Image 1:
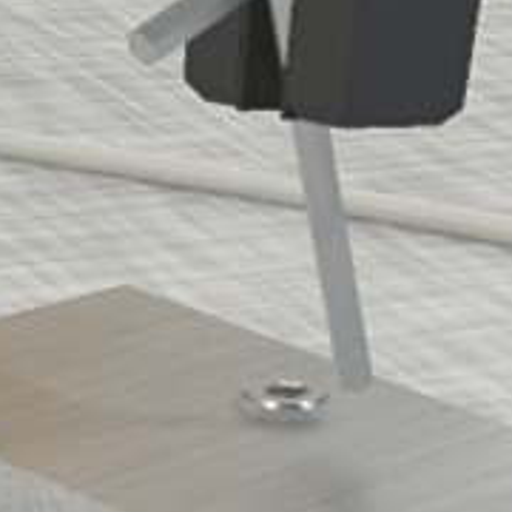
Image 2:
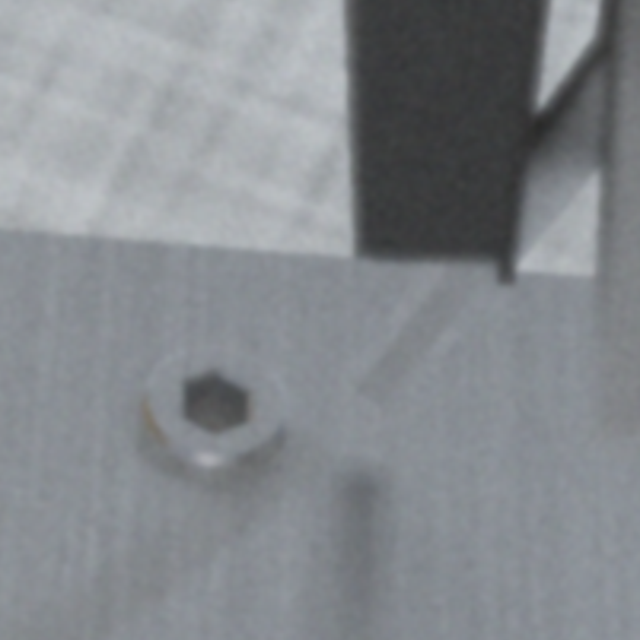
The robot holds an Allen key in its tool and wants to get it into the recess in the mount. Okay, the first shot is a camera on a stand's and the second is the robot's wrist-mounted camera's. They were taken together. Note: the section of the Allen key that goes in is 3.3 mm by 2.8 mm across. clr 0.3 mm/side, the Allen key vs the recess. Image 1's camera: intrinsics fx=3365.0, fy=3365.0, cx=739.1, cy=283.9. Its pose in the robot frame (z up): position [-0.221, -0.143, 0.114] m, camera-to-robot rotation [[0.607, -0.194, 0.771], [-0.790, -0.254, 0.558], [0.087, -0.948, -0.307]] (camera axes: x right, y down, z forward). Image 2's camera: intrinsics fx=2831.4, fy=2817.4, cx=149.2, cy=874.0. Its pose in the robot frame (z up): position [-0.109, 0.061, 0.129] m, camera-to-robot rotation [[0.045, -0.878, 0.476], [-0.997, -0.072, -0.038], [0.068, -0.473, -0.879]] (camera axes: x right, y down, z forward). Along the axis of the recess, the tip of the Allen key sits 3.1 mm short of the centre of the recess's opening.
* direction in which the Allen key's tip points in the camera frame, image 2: [-0.14, 0.11, 0.98]
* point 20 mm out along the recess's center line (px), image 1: [296, 175]

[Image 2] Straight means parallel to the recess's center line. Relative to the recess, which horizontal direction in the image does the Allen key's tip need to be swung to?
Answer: Right

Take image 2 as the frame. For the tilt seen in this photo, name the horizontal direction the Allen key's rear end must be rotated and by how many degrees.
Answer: Left, 8°

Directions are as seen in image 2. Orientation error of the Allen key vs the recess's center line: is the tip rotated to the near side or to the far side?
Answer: far side

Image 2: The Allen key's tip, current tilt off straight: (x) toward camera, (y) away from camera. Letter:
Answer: y
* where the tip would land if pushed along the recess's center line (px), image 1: [353, 415]
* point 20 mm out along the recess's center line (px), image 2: [254, 136]
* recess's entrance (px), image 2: [216, 401]

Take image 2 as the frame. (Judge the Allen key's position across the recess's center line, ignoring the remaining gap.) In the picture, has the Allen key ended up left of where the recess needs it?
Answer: No

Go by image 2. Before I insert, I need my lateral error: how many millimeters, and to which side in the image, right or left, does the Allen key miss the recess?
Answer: 8.4 mm, right
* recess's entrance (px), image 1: [285, 389]
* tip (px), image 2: [383, 378]
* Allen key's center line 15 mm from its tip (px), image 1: [331, 247]
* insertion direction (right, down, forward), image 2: [-0.07, 0.47, 0.88]
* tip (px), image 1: [355, 382]
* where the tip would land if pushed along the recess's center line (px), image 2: [374, 414]
